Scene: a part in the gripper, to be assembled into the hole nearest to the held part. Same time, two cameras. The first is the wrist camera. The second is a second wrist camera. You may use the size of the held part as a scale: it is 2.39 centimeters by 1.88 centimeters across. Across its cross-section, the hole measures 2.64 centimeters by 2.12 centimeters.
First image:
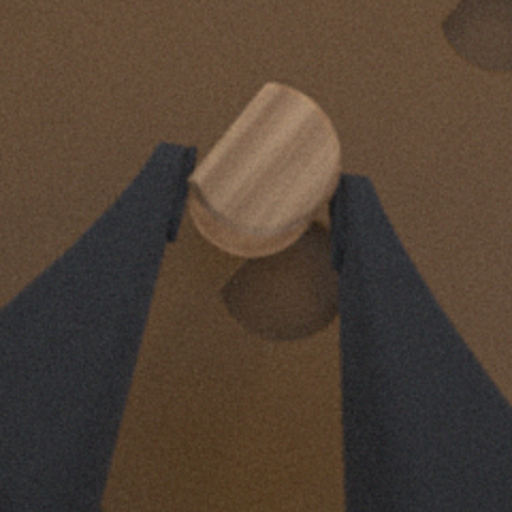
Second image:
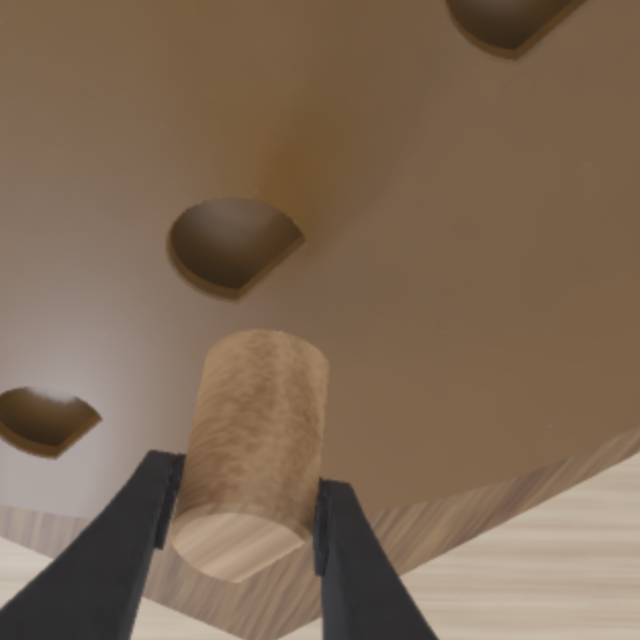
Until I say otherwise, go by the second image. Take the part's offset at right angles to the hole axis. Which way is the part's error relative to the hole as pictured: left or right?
Right
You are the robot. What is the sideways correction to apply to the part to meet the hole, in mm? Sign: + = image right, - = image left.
-8.3 mm
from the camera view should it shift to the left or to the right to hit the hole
to the left
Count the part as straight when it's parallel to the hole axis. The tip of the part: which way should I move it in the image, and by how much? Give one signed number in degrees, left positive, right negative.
2°
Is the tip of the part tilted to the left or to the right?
The tip is tilted to the right.
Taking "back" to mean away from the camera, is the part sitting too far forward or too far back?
too far back
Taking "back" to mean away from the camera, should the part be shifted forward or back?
forward
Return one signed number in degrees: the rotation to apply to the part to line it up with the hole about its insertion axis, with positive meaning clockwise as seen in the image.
2
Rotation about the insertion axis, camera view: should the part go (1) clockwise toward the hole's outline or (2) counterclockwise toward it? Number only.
1
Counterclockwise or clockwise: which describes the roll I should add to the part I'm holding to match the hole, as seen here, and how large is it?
Clockwise, 2°.
